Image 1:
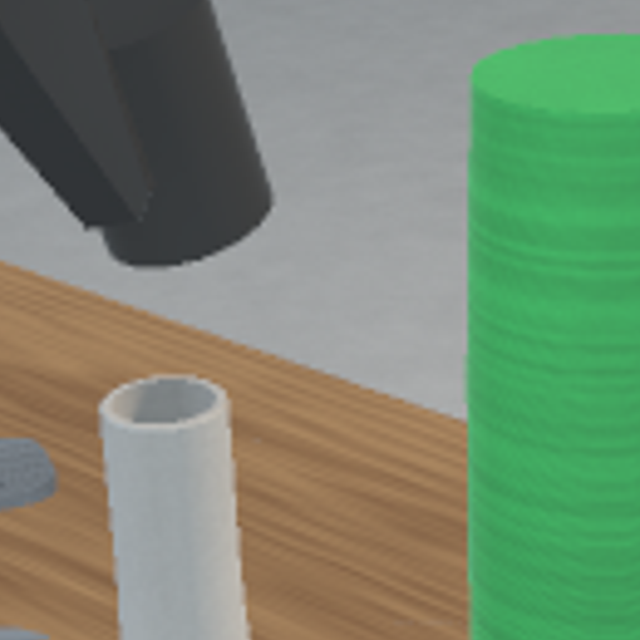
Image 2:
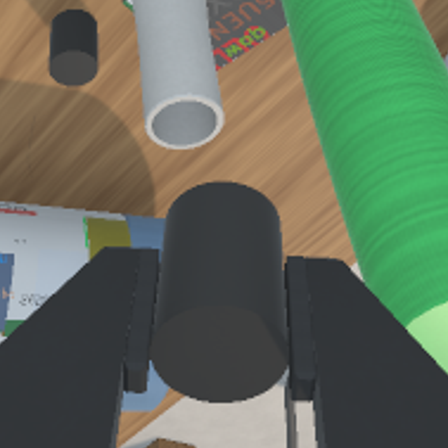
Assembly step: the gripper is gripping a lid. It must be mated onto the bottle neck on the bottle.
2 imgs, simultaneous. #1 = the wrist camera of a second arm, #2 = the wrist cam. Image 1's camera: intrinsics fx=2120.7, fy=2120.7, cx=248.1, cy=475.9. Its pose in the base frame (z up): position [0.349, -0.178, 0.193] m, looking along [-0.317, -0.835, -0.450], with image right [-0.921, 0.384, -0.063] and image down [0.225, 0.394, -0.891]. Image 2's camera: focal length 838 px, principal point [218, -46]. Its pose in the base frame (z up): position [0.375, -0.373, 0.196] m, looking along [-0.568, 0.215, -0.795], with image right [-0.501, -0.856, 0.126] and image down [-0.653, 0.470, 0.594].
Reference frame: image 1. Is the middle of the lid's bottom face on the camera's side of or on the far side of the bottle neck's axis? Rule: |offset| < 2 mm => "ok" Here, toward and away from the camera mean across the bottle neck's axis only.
far side
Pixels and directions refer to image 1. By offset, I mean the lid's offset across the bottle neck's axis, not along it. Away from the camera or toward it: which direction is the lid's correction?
Toward the camera.
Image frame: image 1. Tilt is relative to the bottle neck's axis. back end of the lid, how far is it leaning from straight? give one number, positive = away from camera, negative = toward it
-6.1°
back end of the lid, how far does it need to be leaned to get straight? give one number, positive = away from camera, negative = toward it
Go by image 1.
+6.1°
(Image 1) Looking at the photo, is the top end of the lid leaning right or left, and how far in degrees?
Left, 13.3°
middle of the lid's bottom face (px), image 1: [190, 223]
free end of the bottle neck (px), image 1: [163, 401]
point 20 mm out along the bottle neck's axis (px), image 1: [143, 177]
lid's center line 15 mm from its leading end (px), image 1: [134, 61]
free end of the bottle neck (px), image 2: [184, 123]
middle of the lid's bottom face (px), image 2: [222, 225]
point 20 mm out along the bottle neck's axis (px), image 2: [200, 251]
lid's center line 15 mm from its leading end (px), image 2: [220, 323]
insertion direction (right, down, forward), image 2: [-0.13, -0.59, 0.79]
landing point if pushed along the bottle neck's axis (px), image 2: [209, 135]
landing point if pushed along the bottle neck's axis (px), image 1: [203, 384]
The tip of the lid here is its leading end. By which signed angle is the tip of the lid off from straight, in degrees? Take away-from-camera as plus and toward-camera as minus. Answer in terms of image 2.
+12.6°
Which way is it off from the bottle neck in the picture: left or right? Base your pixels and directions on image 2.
Right
